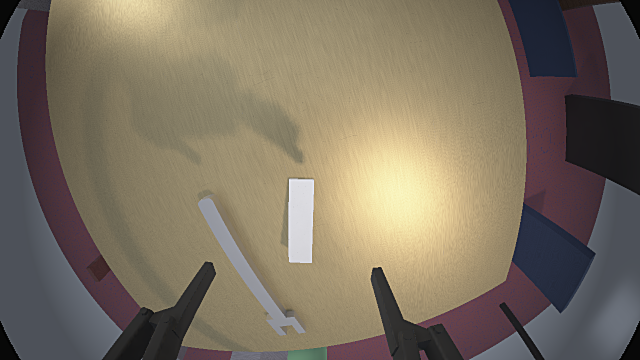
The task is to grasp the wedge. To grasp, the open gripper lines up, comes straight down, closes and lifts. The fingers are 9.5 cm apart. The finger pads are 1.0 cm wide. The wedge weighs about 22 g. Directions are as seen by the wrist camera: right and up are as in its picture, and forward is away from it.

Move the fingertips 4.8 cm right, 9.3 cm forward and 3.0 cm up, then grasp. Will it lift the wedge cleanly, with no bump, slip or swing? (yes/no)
no

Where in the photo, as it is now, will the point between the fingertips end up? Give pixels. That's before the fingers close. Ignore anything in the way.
(351, 205)

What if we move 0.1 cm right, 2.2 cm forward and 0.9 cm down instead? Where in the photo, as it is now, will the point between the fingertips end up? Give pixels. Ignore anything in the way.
(296, 273)

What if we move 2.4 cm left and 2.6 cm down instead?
(254, 307)
